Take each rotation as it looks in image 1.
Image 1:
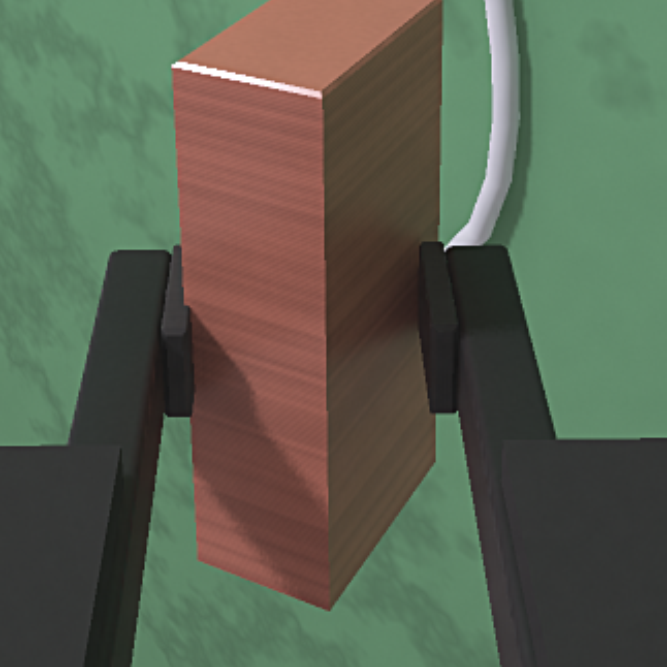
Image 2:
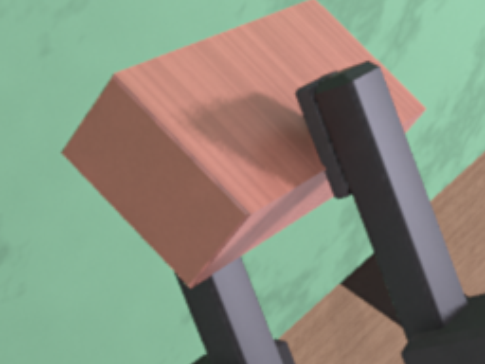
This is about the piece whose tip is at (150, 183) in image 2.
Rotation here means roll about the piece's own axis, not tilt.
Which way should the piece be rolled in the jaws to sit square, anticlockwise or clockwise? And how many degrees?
29 degrees anticlockwise
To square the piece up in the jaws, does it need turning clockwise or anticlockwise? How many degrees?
29 degrees anticlockwise
